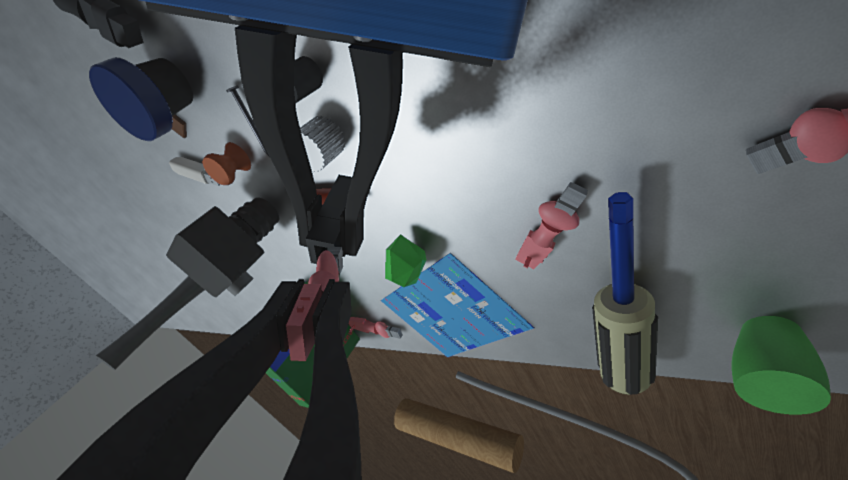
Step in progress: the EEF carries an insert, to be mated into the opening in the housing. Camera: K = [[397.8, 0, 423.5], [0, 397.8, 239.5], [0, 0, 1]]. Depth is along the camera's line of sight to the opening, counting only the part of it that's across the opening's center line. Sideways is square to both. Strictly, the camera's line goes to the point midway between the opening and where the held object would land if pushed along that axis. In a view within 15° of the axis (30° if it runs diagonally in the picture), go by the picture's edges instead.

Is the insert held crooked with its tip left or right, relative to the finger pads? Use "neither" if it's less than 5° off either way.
neither
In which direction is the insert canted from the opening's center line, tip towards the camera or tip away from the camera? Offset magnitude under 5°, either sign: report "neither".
away
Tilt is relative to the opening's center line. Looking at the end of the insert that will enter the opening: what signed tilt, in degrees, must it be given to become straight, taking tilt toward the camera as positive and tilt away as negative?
28°
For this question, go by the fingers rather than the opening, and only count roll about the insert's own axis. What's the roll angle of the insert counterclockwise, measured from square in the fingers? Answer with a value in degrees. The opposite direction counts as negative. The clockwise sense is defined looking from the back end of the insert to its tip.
0
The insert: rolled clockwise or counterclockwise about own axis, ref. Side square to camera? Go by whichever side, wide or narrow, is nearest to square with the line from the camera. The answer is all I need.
counterclockwise
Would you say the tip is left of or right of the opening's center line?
right
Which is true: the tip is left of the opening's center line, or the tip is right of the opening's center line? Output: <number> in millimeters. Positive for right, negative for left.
5.9
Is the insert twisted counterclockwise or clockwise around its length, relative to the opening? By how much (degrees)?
counterclockwise, 6°
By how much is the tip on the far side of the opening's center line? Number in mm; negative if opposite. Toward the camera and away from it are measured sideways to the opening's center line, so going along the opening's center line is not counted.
-5.8
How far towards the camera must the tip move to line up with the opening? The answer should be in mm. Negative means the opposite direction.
-5.8
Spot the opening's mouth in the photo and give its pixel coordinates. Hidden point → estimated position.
(321, 254)
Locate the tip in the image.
(337, 256)
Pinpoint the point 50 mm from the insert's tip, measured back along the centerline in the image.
(302, 330)
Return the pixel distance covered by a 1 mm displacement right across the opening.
2.5
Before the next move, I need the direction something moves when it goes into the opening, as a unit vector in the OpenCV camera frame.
[0.18, -0.73, 0.66]
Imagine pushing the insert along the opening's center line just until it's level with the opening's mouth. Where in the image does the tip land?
(339, 252)
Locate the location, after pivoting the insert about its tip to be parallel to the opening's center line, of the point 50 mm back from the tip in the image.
(285, 378)
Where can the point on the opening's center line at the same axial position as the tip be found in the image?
(319, 258)
